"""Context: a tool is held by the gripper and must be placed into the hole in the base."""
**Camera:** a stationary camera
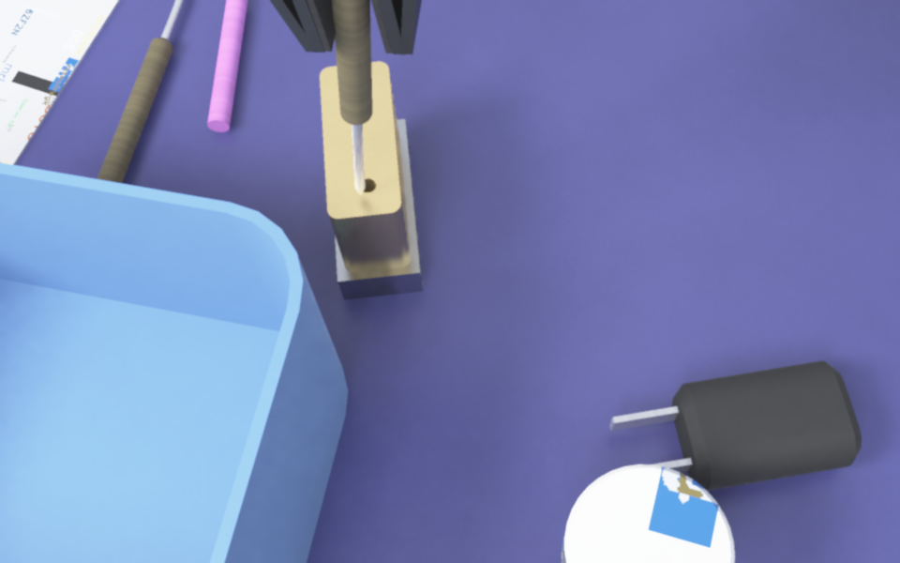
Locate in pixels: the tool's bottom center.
(360, 194)

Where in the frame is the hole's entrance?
(367, 185)

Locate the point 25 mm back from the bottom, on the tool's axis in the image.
(357, 136)

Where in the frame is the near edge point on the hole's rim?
(369, 191)

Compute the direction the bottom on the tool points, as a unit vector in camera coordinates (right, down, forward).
[-0.05, 0.41, 0.91]

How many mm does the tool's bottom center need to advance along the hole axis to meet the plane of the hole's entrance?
1.0 mm

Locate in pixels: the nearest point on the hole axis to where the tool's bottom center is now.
(367, 182)

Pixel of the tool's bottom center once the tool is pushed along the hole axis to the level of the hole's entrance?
(361, 196)

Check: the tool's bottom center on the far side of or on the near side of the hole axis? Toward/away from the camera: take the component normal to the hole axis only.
near side

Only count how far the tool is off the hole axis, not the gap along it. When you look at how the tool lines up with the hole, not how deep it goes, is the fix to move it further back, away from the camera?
Yes

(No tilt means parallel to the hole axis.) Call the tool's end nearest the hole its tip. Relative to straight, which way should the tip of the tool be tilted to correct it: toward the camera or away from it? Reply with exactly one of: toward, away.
toward

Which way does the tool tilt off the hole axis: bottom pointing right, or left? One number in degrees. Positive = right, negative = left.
-5

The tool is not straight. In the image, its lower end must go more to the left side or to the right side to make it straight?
right
